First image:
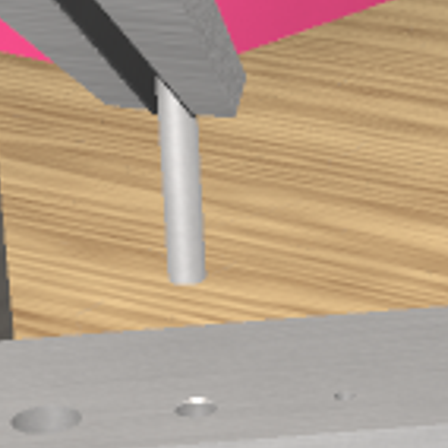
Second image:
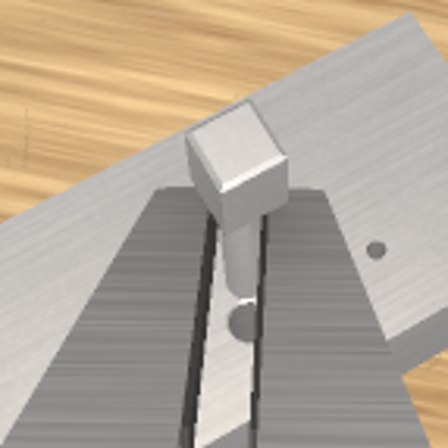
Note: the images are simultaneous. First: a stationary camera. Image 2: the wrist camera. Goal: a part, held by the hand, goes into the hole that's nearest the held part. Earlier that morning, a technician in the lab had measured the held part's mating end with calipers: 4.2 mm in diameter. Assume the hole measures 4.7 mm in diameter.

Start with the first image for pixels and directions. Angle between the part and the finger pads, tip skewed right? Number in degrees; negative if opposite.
0

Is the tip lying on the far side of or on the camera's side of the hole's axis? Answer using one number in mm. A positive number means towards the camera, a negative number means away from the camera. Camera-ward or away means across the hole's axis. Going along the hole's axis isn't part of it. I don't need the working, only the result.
+0.1

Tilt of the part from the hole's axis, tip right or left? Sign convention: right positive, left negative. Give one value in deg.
0

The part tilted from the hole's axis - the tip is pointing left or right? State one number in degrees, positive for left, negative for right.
0
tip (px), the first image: (187, 278)
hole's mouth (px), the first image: (195, 407)
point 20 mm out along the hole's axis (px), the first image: (186, 240)
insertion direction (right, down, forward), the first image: [0.05, 0.88, 0.47]
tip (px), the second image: (245, 279)
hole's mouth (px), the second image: (249, 321)
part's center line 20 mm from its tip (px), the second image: (240, 213)
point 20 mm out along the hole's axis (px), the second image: (245, 265)
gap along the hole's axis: 15.7 mm
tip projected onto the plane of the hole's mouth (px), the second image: (248, 322)
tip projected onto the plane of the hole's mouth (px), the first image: (194, 408)
